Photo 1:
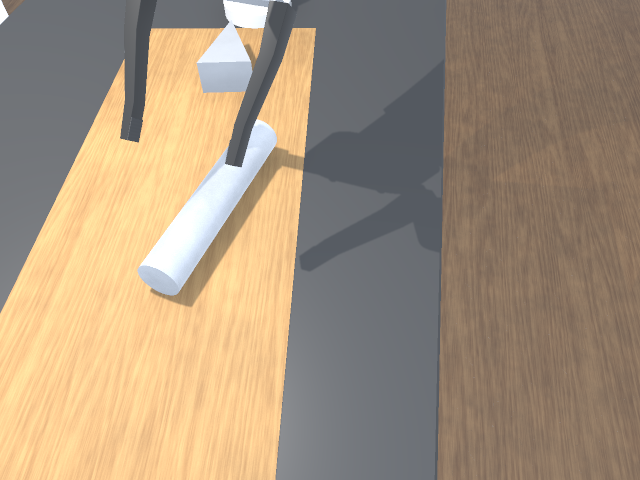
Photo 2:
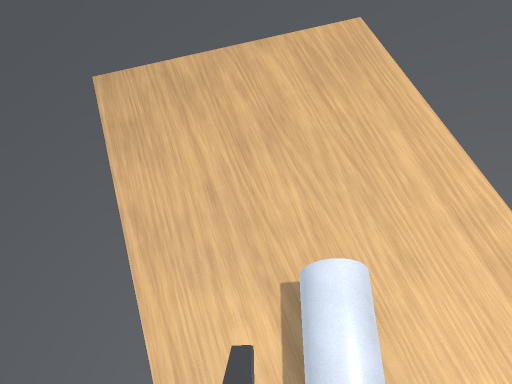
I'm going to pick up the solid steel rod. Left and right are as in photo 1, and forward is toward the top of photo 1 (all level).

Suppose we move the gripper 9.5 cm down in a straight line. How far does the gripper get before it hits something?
About 9.1 cm
